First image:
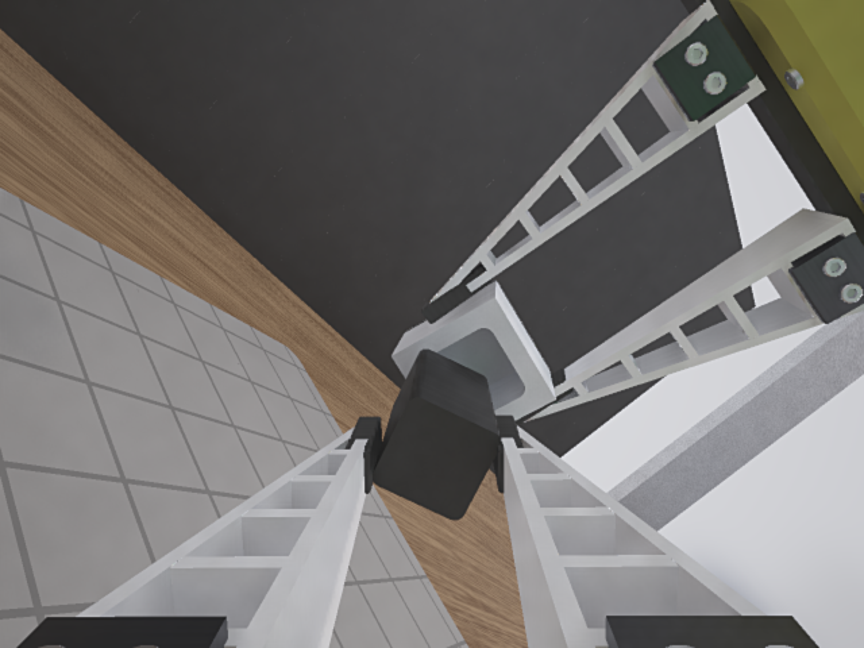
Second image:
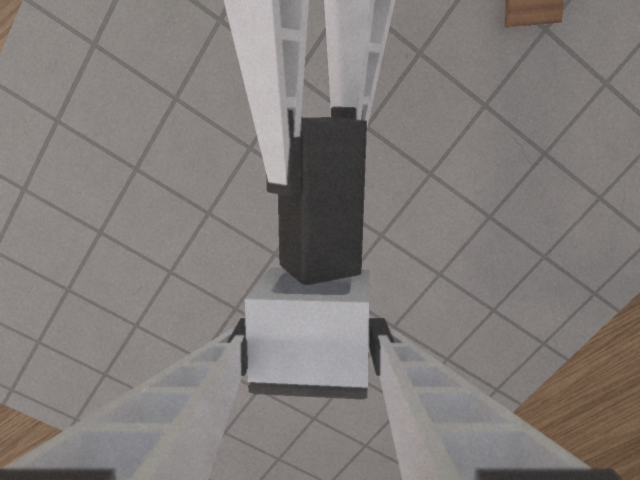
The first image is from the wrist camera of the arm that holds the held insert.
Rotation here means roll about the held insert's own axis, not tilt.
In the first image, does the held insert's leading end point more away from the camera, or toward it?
away
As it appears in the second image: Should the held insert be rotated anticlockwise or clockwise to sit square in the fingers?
anticlockwise
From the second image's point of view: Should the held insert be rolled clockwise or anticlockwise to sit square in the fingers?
anticlockwise
